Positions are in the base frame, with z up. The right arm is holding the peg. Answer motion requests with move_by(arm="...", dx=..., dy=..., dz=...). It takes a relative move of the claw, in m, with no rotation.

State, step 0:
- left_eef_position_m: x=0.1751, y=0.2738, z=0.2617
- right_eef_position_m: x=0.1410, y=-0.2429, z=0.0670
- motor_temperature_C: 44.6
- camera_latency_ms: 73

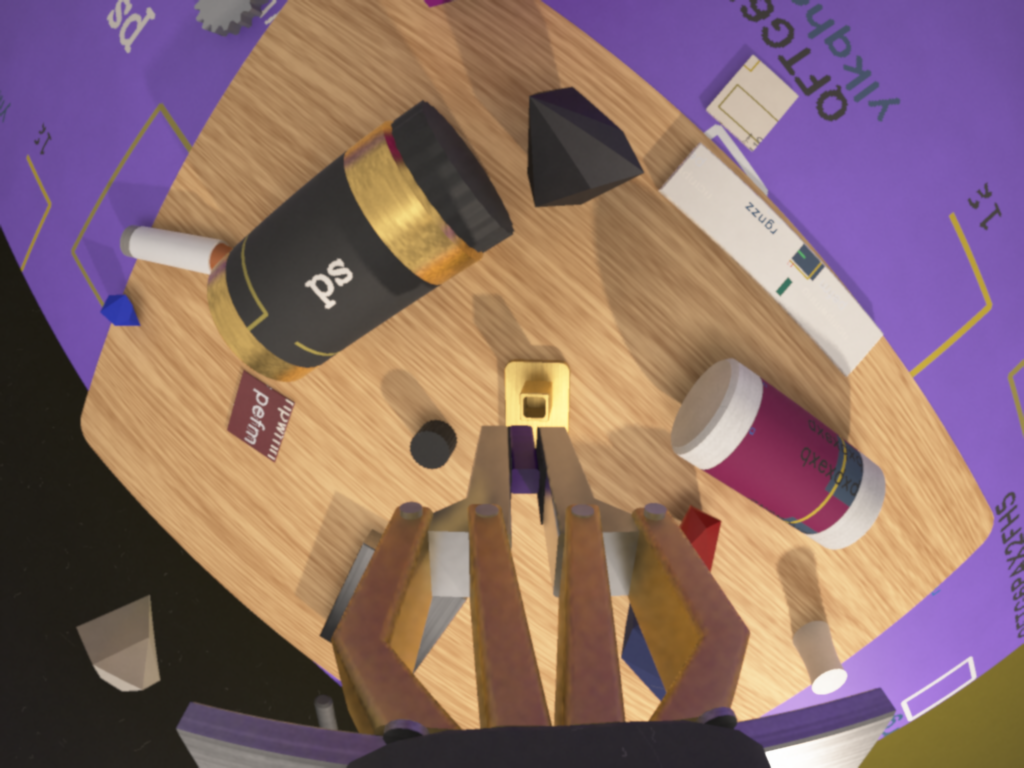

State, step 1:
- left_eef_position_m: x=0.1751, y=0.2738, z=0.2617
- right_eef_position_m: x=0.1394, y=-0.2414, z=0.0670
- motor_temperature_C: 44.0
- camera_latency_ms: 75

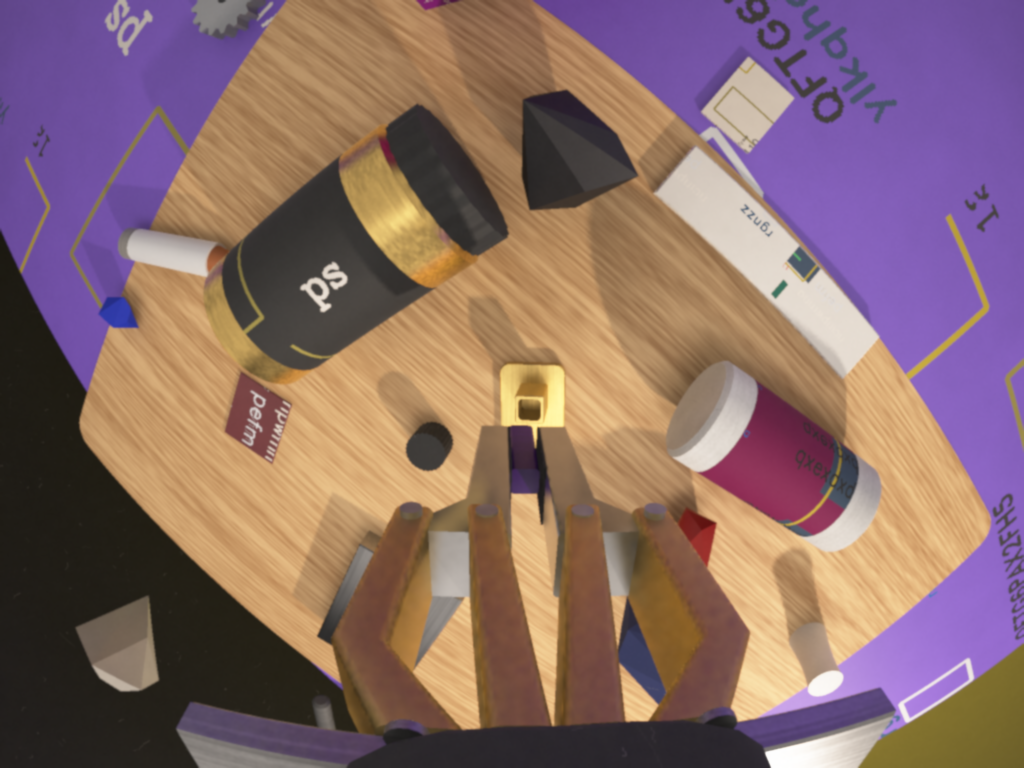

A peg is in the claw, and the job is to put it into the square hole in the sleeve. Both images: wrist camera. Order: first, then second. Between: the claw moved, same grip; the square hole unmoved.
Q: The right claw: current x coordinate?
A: 0.1394
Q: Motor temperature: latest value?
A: 44.0 C
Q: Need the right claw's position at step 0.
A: x=0.1410, y=-0.2429, z=0.0670
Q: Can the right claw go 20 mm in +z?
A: move_by(arm="right", dx=0.0000, dy=0.0000, dz=0.0200)
